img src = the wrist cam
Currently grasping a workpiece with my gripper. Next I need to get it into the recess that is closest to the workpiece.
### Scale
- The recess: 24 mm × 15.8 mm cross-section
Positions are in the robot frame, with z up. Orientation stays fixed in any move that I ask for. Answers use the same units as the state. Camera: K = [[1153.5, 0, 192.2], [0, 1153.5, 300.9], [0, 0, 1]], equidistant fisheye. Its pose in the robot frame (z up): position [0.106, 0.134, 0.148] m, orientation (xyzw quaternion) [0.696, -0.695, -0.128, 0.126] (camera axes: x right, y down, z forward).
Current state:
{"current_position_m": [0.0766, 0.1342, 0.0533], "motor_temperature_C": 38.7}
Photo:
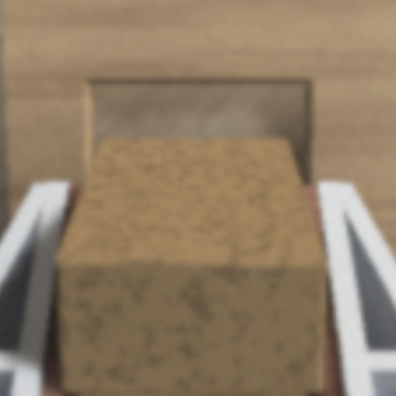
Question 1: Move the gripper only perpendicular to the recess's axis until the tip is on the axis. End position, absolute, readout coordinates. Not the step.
[0.0755, 0.1337, 0.0533]
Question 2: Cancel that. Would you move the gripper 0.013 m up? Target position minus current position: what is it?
[0.0000, 0.0000, 0.0130]
